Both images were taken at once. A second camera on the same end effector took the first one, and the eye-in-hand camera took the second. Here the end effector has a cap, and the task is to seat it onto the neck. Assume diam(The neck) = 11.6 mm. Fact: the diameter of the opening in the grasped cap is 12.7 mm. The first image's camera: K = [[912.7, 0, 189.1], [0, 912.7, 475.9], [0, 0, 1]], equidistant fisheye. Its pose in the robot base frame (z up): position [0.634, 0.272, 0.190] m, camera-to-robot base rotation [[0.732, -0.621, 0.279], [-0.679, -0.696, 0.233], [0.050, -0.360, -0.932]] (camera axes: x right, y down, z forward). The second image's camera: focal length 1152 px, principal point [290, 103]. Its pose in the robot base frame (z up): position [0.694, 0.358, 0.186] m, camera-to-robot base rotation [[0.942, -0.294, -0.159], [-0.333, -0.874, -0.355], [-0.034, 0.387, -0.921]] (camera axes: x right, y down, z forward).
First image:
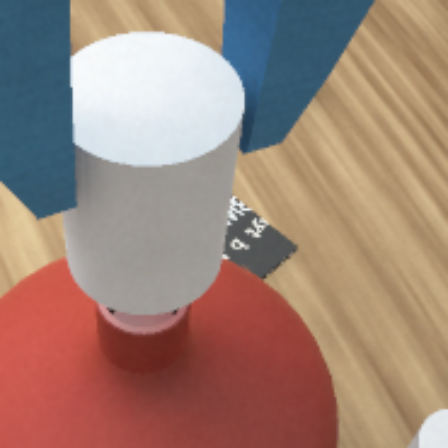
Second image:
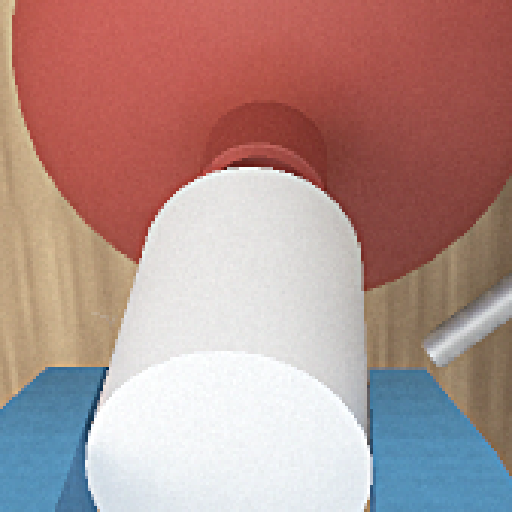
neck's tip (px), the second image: [259, 205]
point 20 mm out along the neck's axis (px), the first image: [144, 187]
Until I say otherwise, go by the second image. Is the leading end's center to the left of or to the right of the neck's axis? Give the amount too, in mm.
0.0 mm
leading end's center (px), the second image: [253, 262]
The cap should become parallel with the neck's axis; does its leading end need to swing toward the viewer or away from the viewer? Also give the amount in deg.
0 degrees
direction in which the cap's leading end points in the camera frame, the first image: [-0.05, 0.36, 0.93]
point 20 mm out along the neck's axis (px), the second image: [243, 338]
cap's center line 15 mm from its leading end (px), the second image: [239, 377]
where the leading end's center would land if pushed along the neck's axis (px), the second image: [259, 208]
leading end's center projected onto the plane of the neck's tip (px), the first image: [144, 294]
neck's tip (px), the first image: [143, 293]
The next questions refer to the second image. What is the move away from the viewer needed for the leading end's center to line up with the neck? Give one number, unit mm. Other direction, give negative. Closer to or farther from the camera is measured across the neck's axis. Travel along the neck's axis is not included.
-0.2
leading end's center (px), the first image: [144, 250]
